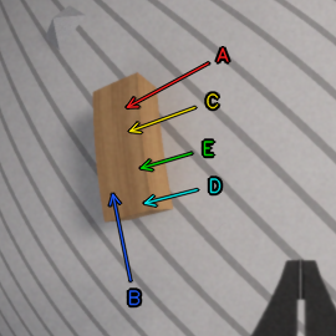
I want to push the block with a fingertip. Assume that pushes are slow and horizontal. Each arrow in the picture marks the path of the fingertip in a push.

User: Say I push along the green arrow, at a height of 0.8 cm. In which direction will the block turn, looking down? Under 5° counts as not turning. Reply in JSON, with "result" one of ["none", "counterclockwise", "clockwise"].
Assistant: {"result": "clockwise"}
